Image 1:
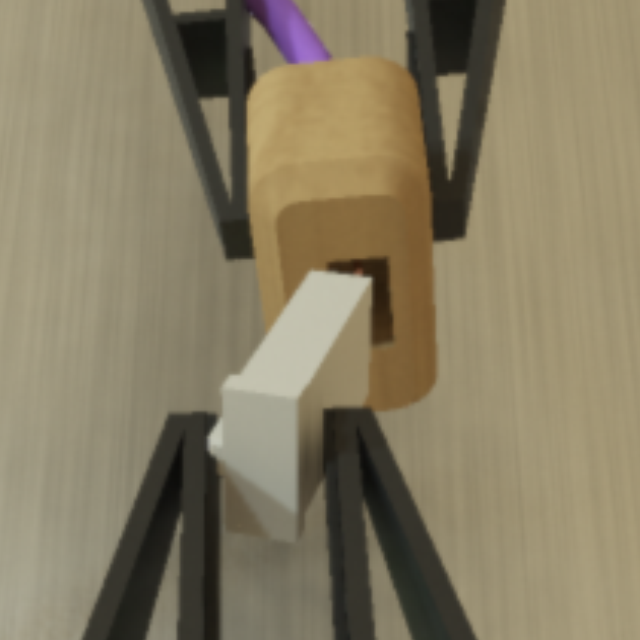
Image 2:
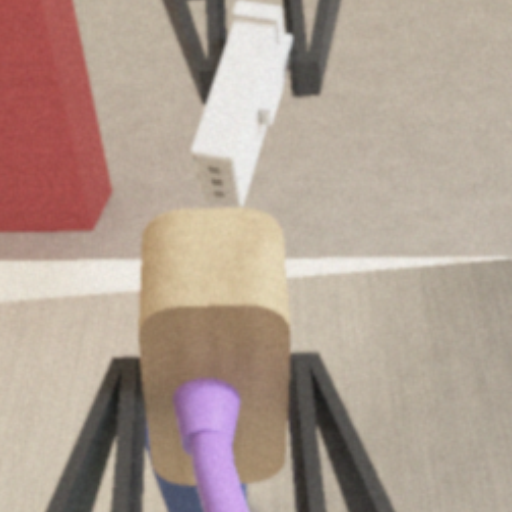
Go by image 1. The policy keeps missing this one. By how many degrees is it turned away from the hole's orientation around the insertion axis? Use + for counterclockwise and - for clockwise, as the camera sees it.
-3°
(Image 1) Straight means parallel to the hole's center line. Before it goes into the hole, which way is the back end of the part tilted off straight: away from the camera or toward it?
The back end is tilted 18° toward the camera.
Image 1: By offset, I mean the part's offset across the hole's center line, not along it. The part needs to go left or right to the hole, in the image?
Right
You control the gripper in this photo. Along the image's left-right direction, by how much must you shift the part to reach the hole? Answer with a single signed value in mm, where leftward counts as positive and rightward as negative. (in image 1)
-2 mm
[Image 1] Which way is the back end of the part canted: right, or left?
It's canted left.
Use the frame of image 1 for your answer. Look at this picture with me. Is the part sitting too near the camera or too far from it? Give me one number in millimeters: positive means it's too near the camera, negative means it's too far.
+7 mm
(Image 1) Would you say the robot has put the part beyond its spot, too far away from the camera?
No
